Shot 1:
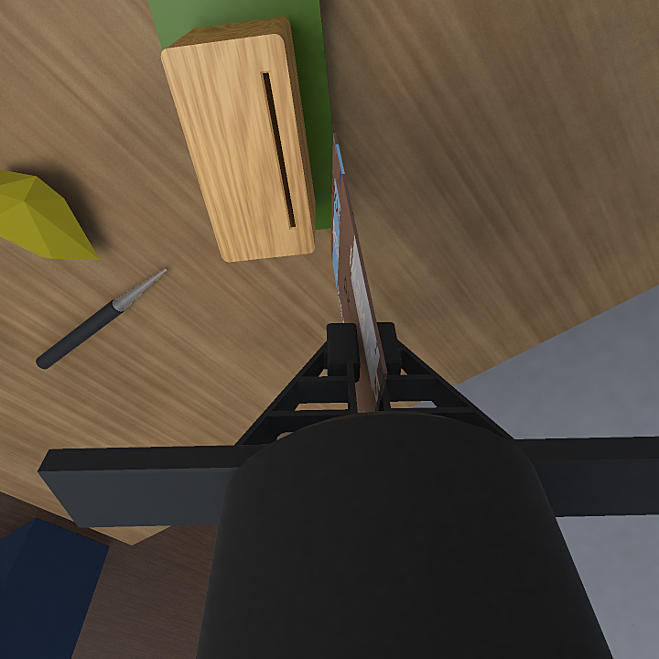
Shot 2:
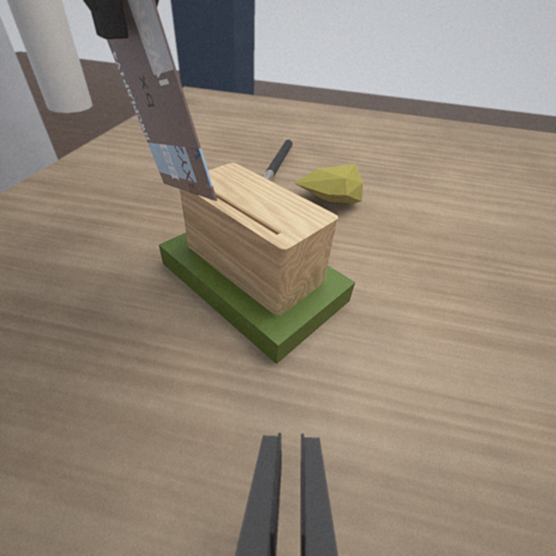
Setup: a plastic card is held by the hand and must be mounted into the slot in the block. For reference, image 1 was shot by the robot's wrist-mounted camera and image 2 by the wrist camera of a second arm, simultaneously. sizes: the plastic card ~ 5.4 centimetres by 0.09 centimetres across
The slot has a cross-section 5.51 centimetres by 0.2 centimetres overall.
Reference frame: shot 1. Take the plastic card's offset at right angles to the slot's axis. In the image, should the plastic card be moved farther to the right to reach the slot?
No
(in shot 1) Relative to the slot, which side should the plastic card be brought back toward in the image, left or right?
Left
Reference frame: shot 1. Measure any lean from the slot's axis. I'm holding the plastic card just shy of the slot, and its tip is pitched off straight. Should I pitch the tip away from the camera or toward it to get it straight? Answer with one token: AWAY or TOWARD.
AWAY
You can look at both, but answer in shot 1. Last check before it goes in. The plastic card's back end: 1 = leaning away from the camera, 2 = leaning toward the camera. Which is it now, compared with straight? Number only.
1
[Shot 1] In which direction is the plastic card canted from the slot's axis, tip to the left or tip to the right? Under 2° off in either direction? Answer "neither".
left
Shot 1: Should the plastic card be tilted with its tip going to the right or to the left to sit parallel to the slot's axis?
right
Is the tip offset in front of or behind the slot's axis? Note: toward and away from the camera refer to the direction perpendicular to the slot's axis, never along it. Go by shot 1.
behind
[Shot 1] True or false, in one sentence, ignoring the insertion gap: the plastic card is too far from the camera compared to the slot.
True, it is too far from the camera.
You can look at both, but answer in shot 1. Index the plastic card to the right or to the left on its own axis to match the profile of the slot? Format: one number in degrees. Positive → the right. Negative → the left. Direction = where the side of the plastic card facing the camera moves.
-6
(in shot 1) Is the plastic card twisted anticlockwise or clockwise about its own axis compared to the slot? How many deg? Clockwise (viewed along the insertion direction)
clockwise, 6°
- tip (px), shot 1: (333, 200)
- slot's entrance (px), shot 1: (280, 159)
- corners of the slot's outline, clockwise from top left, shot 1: (262, 75), (268, 74), (295, 226), (290, 227)
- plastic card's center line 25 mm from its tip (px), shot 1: (342, 250)
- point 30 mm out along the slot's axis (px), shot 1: (274, 194)
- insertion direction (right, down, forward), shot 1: [-0.02, -0.65, 0.76]
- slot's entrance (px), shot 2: (237, 207)
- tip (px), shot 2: (187, 191)
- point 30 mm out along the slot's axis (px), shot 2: (235, 144)
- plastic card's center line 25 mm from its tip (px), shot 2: (166, 132)
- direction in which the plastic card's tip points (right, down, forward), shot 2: [0.20, 0.81, 0.55]
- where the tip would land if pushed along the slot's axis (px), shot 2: (189, 208)
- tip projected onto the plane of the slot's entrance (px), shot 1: (332, 190)
